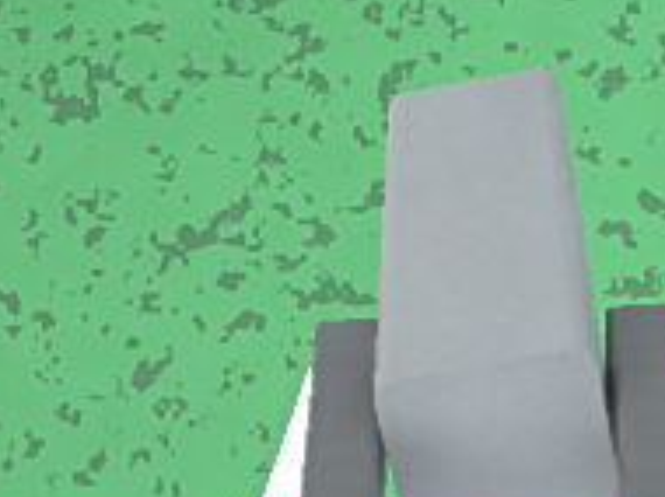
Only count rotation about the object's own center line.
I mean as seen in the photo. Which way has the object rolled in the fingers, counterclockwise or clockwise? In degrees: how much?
8.5° counterclockwise
